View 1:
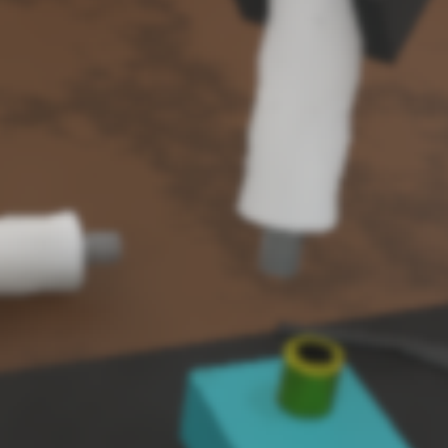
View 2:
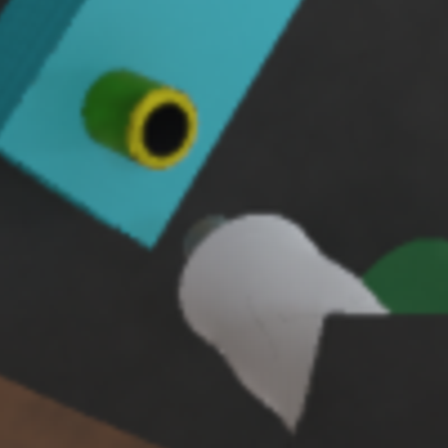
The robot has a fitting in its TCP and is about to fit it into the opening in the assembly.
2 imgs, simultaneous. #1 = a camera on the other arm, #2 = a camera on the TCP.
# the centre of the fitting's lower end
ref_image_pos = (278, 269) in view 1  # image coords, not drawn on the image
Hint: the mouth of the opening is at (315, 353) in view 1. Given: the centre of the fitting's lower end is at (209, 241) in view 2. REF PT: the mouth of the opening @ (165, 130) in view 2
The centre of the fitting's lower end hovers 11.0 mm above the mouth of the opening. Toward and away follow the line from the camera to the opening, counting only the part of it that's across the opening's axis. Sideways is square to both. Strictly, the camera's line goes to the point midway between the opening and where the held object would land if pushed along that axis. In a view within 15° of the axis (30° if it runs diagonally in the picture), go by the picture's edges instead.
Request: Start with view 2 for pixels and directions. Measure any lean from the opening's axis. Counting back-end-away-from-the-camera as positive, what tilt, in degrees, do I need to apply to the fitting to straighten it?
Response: 6.9 degrees

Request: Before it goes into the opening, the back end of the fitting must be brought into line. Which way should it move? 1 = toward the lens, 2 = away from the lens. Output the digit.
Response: 2

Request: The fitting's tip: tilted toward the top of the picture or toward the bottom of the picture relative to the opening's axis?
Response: Up

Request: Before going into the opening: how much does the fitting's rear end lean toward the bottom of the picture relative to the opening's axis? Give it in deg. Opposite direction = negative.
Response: 11.3
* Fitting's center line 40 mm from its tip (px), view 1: (316, 23)
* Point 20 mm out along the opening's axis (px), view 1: (337, 248)
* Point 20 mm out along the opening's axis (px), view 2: (277, 178)
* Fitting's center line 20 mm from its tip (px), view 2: (297, 328)
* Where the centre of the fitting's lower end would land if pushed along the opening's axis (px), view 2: (151, 212)
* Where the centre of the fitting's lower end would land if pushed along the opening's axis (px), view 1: (267, 325)

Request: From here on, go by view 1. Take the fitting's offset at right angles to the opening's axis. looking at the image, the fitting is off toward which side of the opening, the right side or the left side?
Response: the left side

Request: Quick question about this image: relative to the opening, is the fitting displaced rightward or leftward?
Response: It's displaced leftward.

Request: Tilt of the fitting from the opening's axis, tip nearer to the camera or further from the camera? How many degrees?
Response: Nearer, 13.1 degrees

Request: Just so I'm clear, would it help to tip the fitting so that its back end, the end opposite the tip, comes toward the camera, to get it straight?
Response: Yes
